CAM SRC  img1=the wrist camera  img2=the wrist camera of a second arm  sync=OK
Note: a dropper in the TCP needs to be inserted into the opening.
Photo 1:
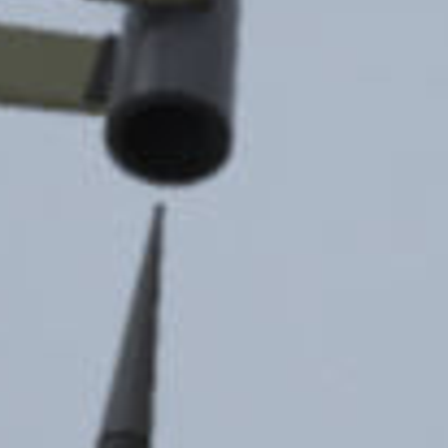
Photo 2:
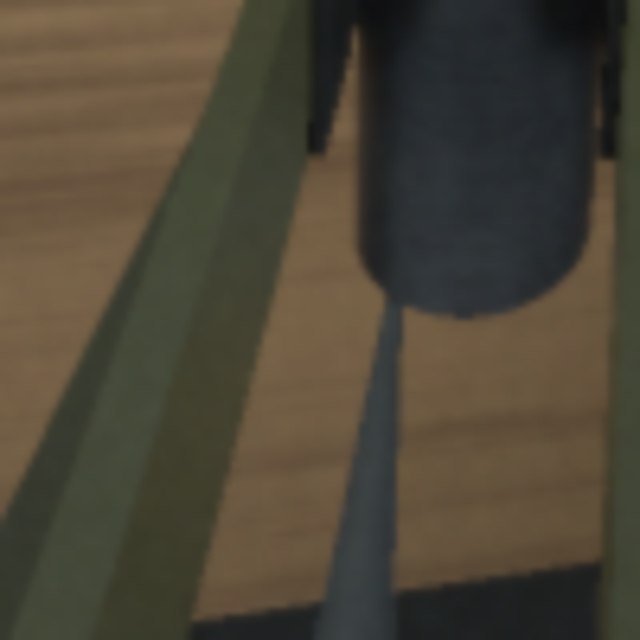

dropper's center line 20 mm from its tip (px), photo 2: (371, 492)
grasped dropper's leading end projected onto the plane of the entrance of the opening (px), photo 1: (163, 171)
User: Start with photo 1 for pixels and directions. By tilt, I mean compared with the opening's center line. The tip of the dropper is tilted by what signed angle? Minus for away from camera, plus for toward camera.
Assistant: +4.1°
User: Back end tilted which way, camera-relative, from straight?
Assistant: Away from the camera.
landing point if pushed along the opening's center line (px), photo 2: (396, 223)
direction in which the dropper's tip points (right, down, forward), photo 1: [0.00, -0.70, 0.71]
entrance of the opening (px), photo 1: (168, 140)
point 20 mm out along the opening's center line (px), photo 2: (466, 415)
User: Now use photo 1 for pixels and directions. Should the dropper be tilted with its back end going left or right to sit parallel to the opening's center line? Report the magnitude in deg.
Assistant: 1.4° right
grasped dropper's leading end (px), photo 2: (394, 296)
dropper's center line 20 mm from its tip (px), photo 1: (142, 324)
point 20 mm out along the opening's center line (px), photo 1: (156, 243)
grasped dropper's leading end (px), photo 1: (159, 206)
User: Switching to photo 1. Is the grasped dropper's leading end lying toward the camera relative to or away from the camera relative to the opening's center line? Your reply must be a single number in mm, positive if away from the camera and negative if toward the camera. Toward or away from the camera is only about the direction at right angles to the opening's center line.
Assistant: 6
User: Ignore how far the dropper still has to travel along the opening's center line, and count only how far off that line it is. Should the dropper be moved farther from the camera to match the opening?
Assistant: No
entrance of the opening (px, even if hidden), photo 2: (474, 219)
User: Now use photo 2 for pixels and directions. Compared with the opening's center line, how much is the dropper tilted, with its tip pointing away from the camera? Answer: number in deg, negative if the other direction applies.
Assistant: 1.2
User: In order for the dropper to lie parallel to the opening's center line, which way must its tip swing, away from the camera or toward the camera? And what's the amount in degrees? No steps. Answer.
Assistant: 1.2° toward
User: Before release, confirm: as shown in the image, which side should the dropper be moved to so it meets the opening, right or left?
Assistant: Right
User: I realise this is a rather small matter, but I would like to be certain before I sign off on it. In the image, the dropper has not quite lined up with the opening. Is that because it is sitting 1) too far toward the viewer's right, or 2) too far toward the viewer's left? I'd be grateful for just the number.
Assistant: 2
